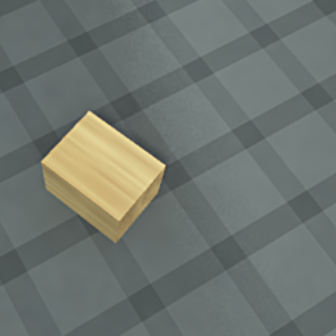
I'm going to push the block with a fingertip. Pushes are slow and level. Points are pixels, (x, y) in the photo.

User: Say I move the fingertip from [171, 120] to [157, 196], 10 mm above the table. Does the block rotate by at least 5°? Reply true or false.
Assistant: true
